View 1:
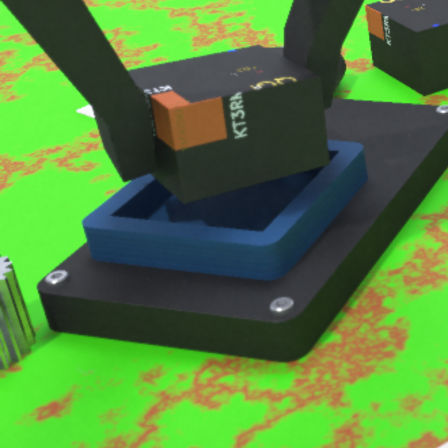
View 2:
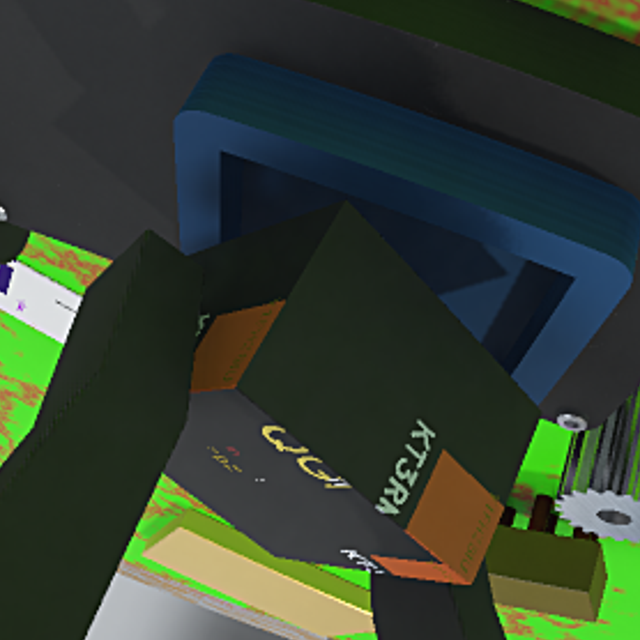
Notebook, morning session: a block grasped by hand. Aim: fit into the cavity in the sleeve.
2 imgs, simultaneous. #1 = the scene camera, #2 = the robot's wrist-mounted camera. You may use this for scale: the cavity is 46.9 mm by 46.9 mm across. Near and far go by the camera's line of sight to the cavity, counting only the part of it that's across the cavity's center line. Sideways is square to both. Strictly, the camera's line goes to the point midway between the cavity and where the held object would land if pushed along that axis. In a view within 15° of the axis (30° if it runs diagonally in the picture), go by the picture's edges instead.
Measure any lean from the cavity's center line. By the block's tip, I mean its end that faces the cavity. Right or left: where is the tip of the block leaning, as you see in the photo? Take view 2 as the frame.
right
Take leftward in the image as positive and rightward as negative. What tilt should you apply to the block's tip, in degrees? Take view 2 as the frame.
6°
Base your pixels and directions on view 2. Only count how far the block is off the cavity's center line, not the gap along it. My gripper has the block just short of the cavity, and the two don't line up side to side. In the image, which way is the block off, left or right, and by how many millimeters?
Left, 1.6 mm
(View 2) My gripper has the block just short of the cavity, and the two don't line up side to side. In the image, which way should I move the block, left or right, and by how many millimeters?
Right, 1.6 mm
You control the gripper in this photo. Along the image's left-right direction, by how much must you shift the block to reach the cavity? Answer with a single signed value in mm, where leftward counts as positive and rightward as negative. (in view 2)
-1.6 mm
